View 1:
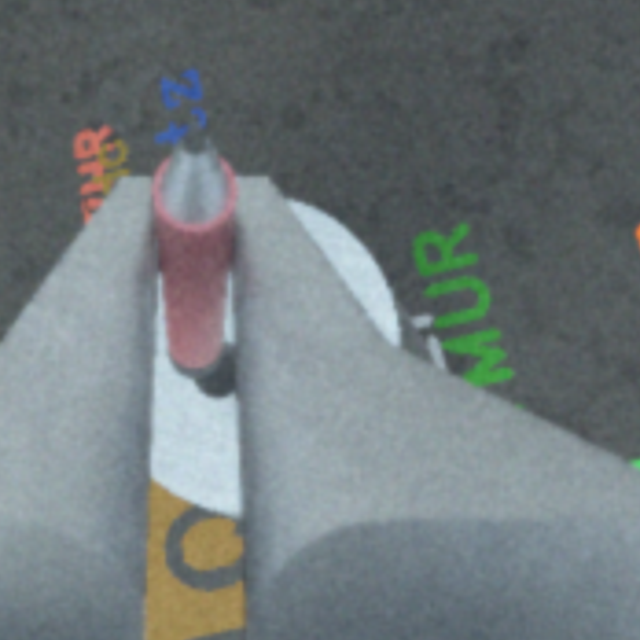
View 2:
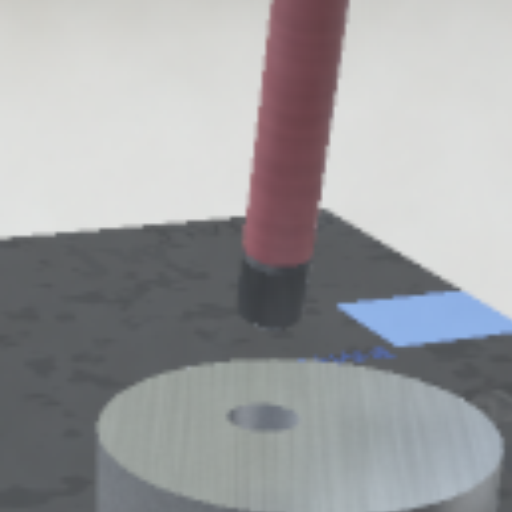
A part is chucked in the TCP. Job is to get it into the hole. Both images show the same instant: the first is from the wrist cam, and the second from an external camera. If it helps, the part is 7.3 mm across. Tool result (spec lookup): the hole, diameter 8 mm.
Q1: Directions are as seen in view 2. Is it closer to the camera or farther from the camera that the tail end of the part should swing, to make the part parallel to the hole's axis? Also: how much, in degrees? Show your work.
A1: If it were straight, the part would be seen about 71° from end-on
It's seen about 55° from end-on
Its tail end leans 71 - 55 = 16° closer to the camera, so its leading end points farther from the camera
So: farther, 16°
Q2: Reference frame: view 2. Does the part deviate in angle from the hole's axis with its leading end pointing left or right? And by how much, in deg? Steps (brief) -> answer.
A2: Leading end at (269, 316)
30 mm back along its center line: (302, 61)
If it were straight, that would be at (283, 31)
The difference has a component of 20.2 px right
At about 10.25 px/mm, that's 20.2 / 10.25 = 2.0 mm
Its tail end leans asin(2.0 / 30) = 4° that way, so its leading end points left
So: left, 4°
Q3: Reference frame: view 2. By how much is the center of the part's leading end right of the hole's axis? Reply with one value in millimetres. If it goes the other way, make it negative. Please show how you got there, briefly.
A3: Leading end at (269, 316), hole at (263, 417)
Gap along the axis ≈ 11.7 mm
Pushed straight in, it lands at (264, 417)
Its miss has a component of 0.1 px right
Scale that way ≈ 9.22 px/mm
Offset = 0.1 / 9.22 = 0.0 mm
So: 0.0
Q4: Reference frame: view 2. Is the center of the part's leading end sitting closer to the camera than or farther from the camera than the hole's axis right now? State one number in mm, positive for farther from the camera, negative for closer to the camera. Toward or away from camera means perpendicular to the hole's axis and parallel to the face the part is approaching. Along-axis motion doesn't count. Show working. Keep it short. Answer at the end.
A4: View 2: leading end at (269, 316), hole at (263, 417)
View 1: leading end at (194, 352), hole at (218, 368)
Let g be the gap along the axis, d the offset away from view 2's camera, and s the offset to the right in view 2
s ≈ 0.0 mm
In view 2 it looks 10.8 mm out along the axis: 0.93 g + 0.38 d = 10.8
In view 1 it looks 3.8 mm out along the axis: 0.32 g + 0.89 d + 0.32 s = 3.8
Solving: g = 11.6 mm, d = 0.1 mm
So: +0.1
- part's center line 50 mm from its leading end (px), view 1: (194, 254)
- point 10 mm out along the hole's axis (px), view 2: (268, 331)
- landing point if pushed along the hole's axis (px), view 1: (217, 368)
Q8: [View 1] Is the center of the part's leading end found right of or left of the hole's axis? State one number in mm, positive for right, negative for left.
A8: -0.1
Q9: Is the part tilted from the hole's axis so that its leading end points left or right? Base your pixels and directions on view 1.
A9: left
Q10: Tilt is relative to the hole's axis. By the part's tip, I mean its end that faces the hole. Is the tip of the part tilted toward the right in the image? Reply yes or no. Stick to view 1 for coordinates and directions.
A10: no
